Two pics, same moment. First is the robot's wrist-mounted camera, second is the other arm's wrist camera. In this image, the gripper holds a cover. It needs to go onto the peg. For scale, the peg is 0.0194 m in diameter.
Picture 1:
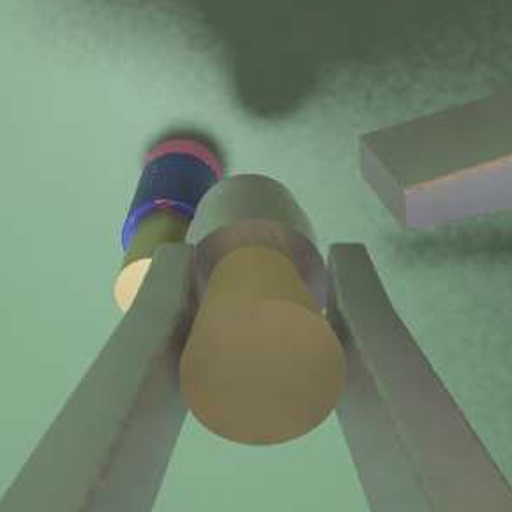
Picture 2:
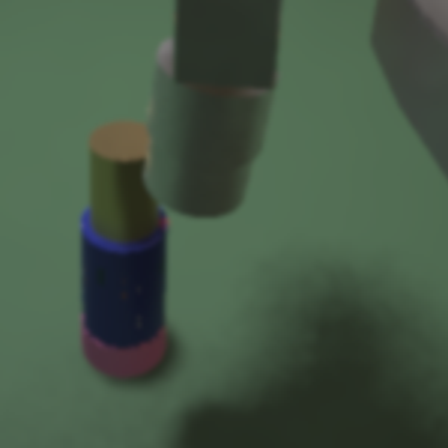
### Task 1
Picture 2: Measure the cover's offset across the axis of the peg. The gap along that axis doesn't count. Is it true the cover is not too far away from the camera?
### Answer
Yes

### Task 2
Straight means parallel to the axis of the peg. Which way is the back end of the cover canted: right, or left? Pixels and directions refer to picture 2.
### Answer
It's canted right.

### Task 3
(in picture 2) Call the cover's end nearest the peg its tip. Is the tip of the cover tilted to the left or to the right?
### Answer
The tip is tilted to the left.

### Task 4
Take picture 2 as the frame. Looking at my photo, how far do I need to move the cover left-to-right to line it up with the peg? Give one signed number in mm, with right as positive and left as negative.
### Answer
-17.8 mm

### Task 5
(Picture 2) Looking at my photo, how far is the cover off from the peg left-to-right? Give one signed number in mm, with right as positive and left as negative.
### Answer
+17.8 mm

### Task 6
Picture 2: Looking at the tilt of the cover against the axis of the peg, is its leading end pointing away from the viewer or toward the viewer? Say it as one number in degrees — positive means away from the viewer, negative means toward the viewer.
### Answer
+4

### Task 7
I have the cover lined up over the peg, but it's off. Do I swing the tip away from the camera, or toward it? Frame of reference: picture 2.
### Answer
Toward the camera.
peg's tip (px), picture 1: [155, 293]
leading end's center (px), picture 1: [248, 226]
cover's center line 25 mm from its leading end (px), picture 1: [253, 271]
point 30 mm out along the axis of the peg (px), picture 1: [137, 372]
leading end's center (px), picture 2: [194, 182]
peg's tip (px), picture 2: [124, 139]
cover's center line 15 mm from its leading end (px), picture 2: [204, 129]
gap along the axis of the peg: 4.4 mm
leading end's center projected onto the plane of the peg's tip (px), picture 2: [194, 198]
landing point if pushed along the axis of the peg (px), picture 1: [248, 217]
